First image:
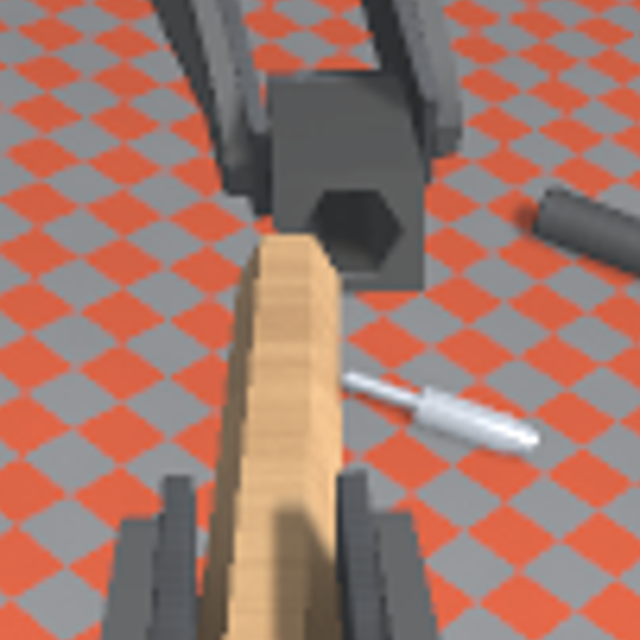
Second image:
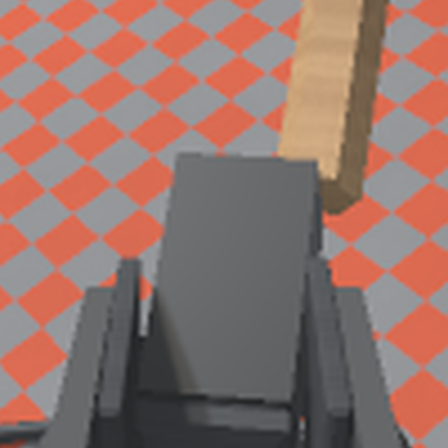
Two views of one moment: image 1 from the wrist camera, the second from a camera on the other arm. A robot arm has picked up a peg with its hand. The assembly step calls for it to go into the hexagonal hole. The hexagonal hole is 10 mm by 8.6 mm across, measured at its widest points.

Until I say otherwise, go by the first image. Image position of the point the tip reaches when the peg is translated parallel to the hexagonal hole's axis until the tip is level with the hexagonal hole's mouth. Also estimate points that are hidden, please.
(287, 267)

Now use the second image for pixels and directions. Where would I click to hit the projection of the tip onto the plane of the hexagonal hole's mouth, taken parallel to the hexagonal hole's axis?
(314, 211)

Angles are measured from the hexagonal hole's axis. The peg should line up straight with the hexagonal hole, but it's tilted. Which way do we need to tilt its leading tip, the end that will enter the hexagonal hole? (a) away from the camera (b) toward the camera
b

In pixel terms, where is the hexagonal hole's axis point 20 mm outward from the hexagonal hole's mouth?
(273, 38)

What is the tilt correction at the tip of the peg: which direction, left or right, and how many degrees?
Right, 2°

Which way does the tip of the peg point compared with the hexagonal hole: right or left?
Left

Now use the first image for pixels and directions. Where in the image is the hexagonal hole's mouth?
(350, 233)

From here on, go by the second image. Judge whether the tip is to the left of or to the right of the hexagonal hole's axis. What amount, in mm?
Right, 6.6 mm

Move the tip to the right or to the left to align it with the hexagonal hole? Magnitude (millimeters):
Left, 6.6 mm

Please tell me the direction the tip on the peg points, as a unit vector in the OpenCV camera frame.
[-0.17, 0.86, -0.48]

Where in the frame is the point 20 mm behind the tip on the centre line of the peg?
(340, 36)

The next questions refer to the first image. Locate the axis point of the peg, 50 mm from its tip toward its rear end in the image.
(277, 497)

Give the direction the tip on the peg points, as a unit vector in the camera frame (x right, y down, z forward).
[0.02, -0.28, 0.96]

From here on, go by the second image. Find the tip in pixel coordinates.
(315, 196)

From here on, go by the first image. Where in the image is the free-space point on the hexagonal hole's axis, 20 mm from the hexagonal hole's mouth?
(365, 326)

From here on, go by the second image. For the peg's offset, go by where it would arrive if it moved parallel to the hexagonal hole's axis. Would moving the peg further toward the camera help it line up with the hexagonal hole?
Yes

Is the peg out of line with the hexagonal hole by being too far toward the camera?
No

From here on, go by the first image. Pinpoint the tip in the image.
(288, 275)

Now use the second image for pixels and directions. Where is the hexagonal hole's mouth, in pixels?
(252, 190)

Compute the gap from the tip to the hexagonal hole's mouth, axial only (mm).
1.7 mm
